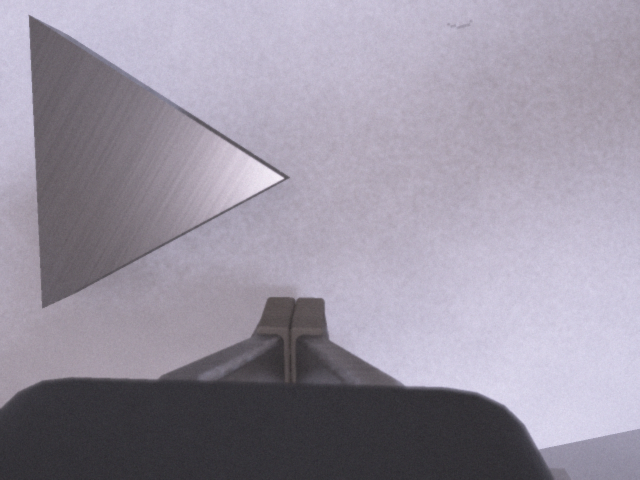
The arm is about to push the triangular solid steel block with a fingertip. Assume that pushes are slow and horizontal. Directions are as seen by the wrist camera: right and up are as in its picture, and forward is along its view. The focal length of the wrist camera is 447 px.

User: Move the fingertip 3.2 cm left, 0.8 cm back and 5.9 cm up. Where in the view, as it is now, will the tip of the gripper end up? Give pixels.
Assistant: (165, 94)

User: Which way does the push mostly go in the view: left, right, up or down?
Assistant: up

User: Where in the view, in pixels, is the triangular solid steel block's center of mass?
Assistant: (131, 172)

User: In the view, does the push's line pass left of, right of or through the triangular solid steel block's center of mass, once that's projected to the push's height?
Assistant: Right of it

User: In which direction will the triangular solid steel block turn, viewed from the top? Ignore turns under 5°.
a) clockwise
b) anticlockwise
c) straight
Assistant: b
